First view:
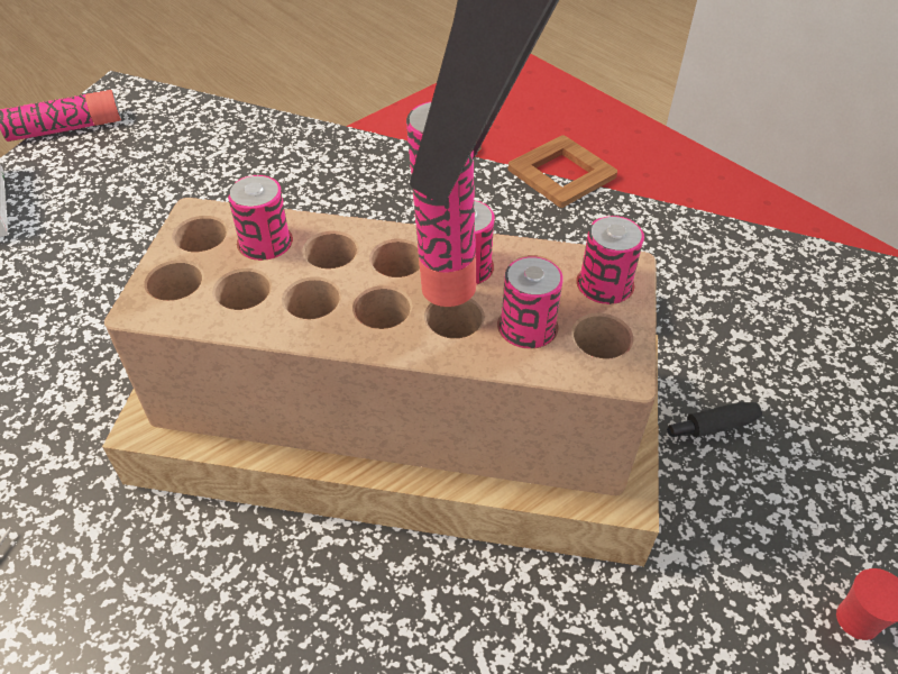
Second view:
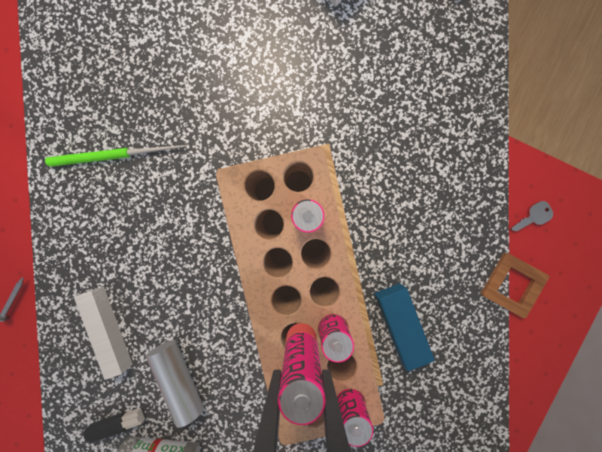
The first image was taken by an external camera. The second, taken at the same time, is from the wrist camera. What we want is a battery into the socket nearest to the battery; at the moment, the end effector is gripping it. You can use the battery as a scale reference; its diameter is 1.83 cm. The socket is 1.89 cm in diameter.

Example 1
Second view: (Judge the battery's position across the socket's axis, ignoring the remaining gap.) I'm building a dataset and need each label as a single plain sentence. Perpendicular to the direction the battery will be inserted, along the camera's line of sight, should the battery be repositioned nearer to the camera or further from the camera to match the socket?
It should be repositioned further from the camera.
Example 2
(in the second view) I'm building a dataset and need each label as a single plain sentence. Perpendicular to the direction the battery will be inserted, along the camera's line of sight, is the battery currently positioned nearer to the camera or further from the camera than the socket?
It is positioned nearer to the camera.
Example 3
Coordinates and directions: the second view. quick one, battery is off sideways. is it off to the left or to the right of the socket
to the right
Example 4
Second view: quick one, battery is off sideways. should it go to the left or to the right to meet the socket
to the left
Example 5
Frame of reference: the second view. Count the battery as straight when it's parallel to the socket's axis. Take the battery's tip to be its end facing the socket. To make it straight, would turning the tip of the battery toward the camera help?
Yes
